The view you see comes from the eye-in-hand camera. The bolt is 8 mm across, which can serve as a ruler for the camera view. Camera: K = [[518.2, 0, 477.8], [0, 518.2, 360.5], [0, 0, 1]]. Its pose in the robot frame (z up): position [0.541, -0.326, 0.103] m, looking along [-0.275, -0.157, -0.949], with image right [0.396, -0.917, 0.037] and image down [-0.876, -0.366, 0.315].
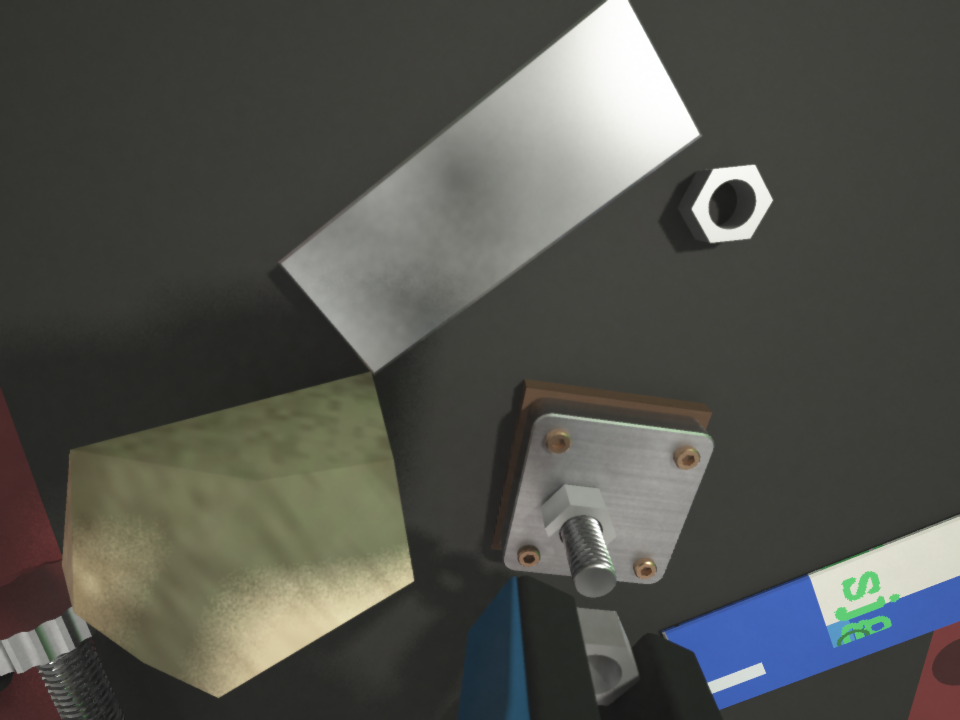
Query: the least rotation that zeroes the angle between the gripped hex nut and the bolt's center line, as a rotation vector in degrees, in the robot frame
[2, -1, 0]
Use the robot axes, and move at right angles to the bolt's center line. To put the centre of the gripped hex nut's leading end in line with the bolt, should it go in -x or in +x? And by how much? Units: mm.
4.0 mm +x
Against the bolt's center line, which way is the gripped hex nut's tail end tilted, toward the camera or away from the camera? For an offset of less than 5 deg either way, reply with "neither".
neither
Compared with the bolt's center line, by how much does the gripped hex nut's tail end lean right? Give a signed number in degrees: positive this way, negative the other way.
-1
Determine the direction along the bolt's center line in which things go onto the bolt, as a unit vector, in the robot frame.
[0.09, 0.02, -1.00]
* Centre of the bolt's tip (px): (595, 582)
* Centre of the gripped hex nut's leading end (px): (584, 636)
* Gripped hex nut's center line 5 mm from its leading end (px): (590, 664)
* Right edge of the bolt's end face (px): (616, 577)
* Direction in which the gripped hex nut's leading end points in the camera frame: [0.00, -0.37, 0.93]
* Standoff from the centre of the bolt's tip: 8.5 mm
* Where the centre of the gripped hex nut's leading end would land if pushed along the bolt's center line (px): (574, 594)
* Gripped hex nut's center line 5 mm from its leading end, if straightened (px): (591, 664)
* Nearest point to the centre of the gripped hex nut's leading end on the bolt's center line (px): (607, 623)
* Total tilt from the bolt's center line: 2 deg
